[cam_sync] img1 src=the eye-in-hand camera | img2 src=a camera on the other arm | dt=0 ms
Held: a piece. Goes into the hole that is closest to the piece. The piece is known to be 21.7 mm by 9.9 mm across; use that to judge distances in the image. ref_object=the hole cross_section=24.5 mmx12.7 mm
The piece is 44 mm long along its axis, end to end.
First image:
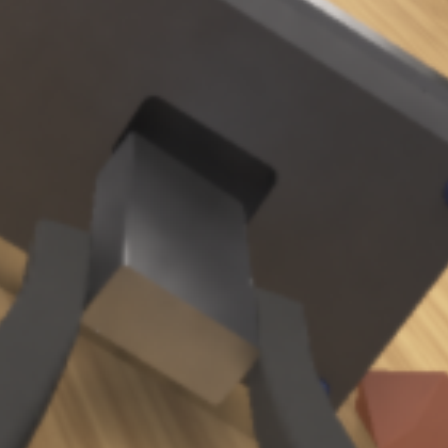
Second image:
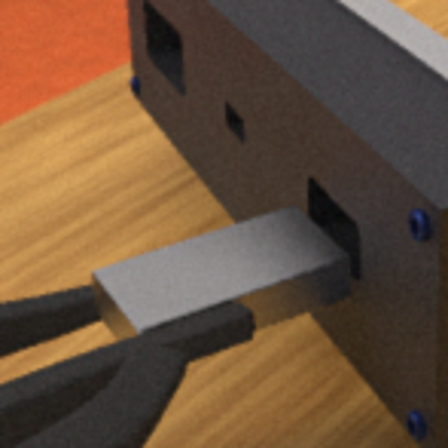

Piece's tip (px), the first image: (170, 192)
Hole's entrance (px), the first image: (194, 164)
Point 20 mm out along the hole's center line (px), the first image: (184, 211)
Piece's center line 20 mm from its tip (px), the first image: (170, 250)
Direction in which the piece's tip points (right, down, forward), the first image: [0.00, -0.36, 0.93]
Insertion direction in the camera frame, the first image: [0.09, -0.30, 0.95]
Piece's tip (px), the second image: (320, 250)
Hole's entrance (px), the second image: (333, 227)
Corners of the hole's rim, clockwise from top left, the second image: (307, 172), (360, 226), (360, 285), (308, 228)
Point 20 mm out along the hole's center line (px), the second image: (237, 251)
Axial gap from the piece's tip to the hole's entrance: 2 mm
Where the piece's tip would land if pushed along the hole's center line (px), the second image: (331, 248)
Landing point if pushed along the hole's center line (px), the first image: (171, 187)
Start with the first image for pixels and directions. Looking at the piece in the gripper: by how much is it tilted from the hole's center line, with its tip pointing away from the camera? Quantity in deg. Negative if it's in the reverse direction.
-3
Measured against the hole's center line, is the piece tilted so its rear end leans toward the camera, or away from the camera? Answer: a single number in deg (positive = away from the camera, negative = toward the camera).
3
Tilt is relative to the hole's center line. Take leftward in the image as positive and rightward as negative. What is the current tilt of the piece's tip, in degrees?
6°
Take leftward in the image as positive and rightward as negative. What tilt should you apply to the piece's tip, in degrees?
-6°
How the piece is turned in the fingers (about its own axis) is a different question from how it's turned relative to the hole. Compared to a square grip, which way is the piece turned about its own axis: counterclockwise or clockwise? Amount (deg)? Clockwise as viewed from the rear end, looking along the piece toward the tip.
16 degrees clockwise
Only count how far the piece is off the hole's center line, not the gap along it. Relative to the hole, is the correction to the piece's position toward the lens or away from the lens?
Toward the lens
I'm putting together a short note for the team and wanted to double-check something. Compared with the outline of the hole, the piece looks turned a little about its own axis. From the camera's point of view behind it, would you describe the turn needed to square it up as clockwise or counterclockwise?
Counterclockwise
